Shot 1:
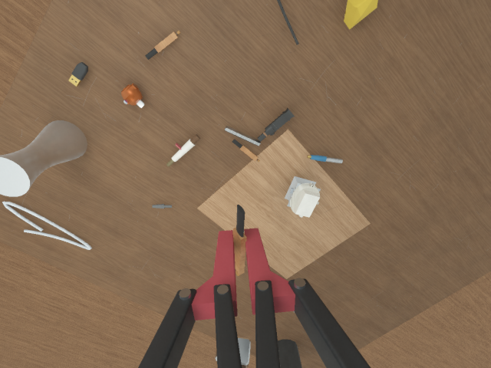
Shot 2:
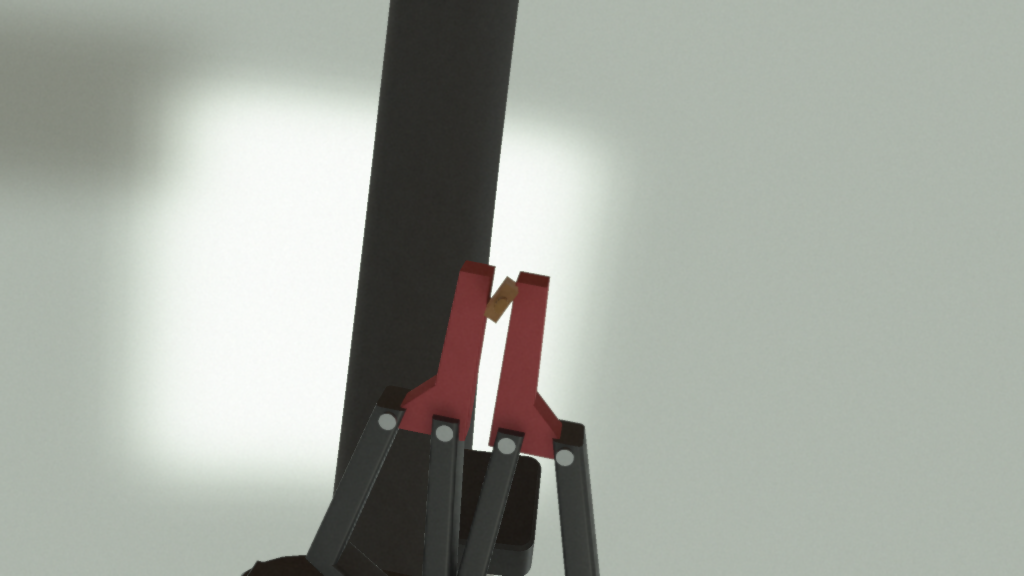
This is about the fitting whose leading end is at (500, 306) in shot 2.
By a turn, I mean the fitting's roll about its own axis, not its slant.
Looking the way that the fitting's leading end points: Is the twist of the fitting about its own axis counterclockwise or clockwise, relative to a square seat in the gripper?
counterclockwise
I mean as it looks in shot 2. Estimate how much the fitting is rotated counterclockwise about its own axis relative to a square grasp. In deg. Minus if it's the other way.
-25
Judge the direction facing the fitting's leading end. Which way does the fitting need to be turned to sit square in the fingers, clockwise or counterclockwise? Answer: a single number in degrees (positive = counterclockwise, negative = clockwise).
25
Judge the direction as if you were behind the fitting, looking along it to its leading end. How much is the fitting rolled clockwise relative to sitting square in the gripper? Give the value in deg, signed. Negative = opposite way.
-25
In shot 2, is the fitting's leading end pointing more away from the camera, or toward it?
toward
